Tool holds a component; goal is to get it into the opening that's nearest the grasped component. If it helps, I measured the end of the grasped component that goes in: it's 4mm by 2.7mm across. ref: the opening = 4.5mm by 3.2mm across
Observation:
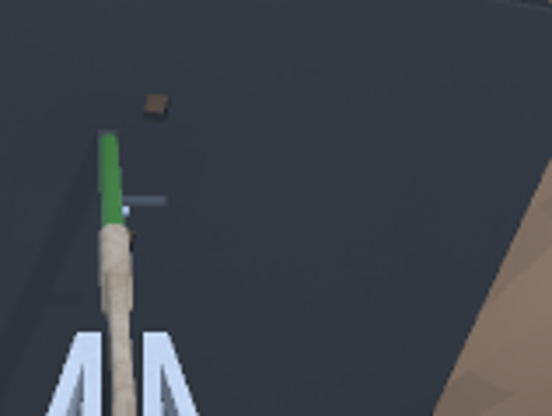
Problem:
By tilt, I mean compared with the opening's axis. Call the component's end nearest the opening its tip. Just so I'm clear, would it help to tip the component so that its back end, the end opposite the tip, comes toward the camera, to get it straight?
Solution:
No
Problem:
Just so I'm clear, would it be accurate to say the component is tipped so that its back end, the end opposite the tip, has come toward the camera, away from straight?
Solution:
Yes
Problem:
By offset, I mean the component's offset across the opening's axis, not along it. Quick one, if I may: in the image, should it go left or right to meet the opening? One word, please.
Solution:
right
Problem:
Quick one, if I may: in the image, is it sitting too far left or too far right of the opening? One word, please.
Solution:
left
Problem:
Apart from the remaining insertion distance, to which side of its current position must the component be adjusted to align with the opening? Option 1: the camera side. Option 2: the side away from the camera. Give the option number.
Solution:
1
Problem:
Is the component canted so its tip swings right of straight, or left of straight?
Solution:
Left
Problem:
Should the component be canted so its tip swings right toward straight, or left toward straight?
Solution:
Right
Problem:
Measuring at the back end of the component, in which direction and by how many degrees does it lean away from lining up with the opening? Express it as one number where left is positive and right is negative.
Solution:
-2°
